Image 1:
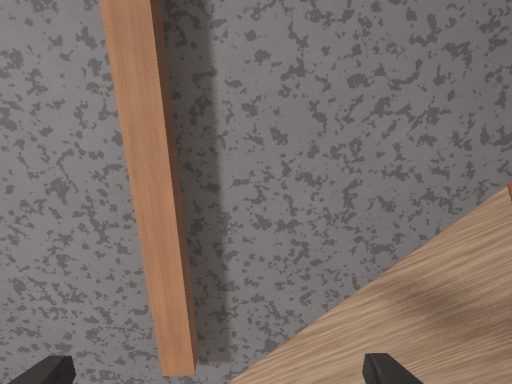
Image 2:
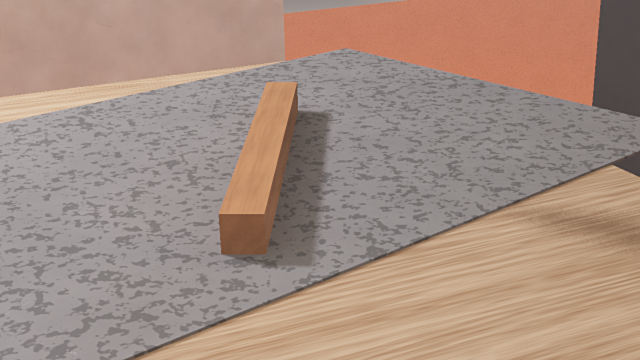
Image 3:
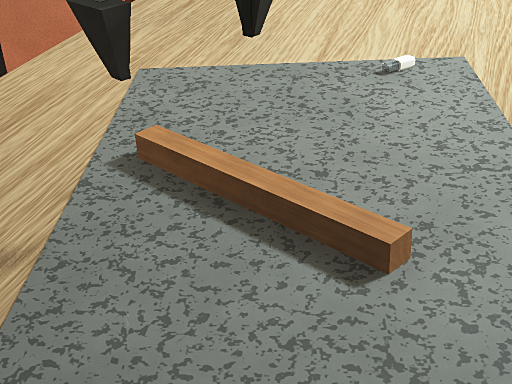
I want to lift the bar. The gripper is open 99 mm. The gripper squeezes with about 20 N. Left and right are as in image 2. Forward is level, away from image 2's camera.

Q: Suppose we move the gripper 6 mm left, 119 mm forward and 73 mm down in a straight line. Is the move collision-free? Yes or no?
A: Yes
